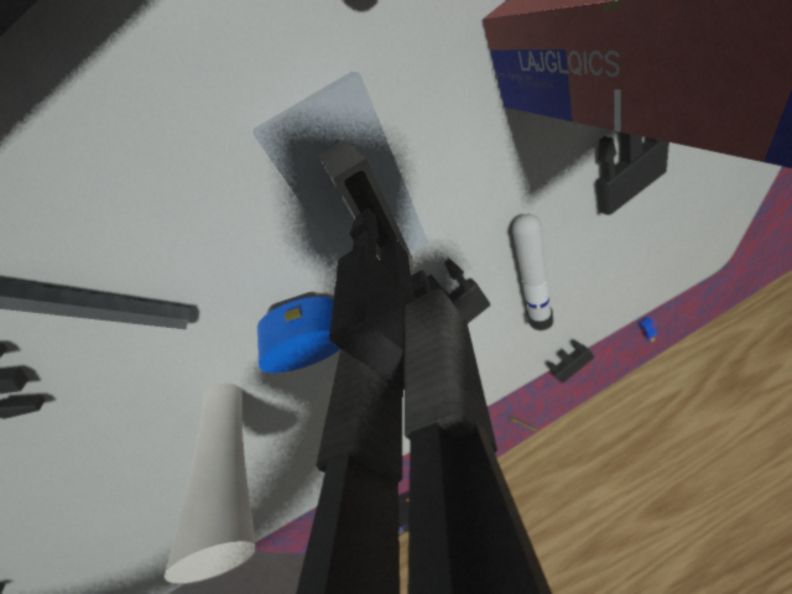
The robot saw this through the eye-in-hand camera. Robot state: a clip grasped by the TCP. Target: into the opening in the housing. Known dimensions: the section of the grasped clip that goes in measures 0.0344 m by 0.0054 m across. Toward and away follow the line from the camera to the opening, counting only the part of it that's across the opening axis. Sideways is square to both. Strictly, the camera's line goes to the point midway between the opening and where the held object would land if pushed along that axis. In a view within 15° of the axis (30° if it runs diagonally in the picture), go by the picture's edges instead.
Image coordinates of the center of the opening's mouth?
(380, 227)

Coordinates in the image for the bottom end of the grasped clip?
(394, 249)

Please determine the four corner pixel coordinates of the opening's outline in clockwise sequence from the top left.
(342, 180), (363, 168), (409, 264), (394, 273)

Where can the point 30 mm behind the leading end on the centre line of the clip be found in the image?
(401, 323)

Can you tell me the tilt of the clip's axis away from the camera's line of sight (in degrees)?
36°

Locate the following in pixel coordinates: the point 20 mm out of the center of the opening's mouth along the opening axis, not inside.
(405, 260)

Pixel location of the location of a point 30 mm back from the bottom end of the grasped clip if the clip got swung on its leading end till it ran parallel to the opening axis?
(438, 307)

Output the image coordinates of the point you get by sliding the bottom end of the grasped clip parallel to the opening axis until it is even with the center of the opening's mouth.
(389, 243)

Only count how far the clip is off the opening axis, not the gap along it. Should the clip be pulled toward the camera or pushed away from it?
pulled

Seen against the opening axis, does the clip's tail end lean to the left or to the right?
Left

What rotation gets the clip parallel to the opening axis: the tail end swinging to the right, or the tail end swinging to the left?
Right

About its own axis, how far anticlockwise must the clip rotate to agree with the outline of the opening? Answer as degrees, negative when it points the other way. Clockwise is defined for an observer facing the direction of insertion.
-13

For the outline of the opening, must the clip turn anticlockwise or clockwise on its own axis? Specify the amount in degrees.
Clockwise, 13°
